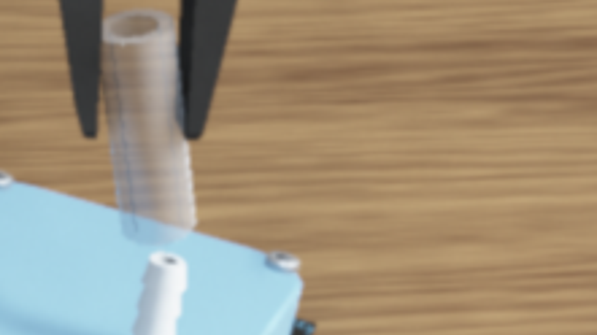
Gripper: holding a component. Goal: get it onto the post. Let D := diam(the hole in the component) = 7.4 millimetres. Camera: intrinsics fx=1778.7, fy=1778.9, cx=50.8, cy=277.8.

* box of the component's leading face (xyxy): [122, 207, 195, 246]
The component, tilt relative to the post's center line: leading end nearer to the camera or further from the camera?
further
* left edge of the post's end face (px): (150, 256)
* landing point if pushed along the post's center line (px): (154, 248)
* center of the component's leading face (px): (158, 227)
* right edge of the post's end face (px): (184, 263)
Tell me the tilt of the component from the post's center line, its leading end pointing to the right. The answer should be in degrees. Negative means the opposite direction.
16
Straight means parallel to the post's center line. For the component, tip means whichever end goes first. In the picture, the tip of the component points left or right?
right
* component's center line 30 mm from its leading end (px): (137, 55)
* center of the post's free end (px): (167, 260)
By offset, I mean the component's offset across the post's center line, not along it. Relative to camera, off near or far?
Far
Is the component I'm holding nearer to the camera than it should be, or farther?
It's farther than it should be.
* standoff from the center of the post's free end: 3.7 mm
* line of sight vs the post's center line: 69°
